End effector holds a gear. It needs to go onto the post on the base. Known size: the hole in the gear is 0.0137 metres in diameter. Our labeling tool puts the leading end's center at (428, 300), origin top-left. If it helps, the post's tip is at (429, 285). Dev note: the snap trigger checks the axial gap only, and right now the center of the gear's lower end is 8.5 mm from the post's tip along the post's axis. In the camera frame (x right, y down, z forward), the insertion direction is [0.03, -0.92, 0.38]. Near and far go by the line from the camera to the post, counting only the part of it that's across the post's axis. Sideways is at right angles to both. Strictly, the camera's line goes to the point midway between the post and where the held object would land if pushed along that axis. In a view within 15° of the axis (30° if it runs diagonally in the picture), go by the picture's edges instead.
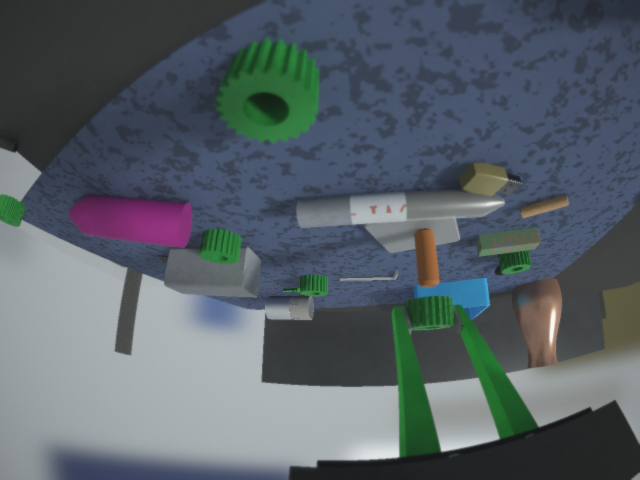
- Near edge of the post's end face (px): (429, 284)
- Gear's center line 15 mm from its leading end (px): (429, 324)
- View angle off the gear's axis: 80°
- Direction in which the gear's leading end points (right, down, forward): [0.03, -0.92, 0.38]
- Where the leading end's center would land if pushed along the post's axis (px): (427, 287)
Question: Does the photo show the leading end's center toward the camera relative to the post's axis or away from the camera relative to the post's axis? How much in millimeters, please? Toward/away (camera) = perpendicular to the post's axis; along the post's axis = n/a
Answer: Can't tell exactly from this view: probably between 1 mm toward and 11 mm away. I'd look again from closer, or from another side.
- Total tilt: 0°
